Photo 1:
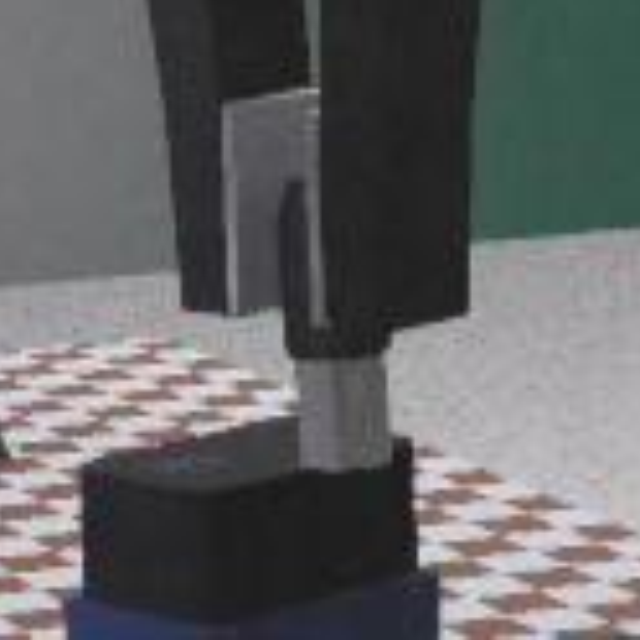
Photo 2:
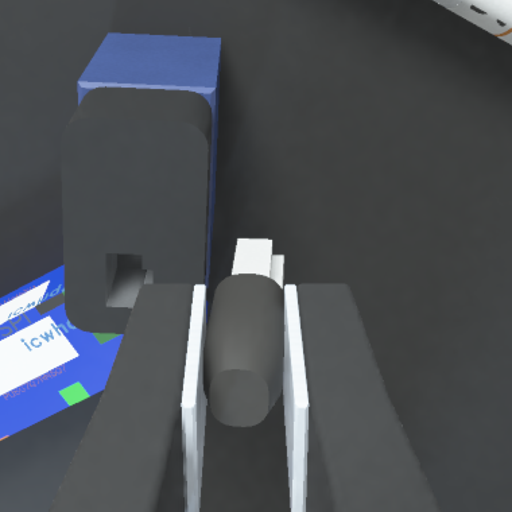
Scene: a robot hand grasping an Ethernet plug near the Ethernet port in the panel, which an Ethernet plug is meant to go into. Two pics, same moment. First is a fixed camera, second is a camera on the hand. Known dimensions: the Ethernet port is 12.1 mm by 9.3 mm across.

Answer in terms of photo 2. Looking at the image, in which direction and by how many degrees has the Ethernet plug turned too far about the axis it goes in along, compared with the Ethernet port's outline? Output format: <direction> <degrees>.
counterclockwise 3
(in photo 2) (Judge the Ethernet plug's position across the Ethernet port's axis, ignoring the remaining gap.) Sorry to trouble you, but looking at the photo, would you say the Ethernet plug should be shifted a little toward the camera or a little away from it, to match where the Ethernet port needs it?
away
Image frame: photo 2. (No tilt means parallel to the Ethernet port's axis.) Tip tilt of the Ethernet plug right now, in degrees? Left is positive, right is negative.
-4°
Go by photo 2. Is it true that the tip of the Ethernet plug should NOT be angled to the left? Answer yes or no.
no
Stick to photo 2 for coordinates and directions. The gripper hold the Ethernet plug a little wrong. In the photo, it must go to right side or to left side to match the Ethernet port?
Left side
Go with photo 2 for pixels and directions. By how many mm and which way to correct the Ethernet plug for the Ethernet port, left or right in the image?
25.1 mm left
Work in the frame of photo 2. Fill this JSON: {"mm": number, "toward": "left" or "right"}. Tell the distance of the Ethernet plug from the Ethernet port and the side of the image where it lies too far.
{"mm": 25.1, "toward": "right"}
